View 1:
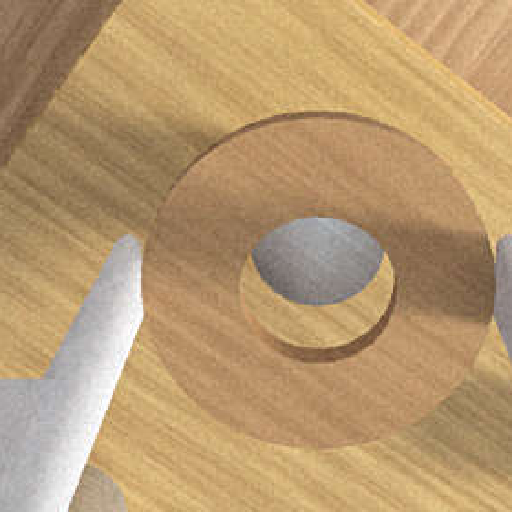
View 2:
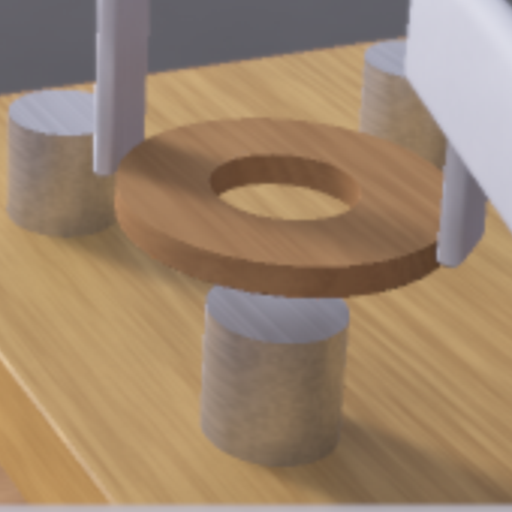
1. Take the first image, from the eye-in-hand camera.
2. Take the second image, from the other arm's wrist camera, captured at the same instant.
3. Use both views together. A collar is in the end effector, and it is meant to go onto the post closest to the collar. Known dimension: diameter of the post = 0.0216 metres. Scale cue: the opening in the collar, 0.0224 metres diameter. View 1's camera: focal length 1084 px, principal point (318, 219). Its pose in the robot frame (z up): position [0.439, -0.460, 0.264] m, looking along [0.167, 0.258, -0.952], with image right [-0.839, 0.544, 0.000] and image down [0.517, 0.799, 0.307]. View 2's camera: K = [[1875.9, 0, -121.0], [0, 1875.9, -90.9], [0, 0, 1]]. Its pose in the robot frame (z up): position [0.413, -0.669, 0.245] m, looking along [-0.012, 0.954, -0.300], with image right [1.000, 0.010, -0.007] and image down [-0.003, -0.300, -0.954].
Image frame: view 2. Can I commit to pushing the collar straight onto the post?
Yes. It's lined up and straight, so slide it straight on.
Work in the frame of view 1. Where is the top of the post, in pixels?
(317, 243)
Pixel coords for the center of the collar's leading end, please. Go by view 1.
(318, 278)
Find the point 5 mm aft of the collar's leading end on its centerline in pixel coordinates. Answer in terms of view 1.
(318, 291)
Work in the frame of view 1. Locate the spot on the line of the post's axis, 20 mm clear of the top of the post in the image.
(317, 289)
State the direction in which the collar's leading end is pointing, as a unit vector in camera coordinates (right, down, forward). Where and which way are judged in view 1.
[0.00, -0.31, 0.95]
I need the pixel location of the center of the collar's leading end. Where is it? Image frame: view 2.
(283, 216)
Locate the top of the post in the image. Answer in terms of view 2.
(277, 307)
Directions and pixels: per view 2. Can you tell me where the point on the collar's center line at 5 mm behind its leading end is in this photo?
(284, 186)
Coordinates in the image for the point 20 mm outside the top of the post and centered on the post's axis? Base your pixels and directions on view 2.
(284, 188)
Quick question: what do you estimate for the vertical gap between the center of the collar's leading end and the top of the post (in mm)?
15 mm
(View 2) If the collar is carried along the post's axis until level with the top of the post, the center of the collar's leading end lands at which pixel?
(277, 306)
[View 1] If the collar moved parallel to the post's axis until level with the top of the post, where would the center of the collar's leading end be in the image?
(318, 244)
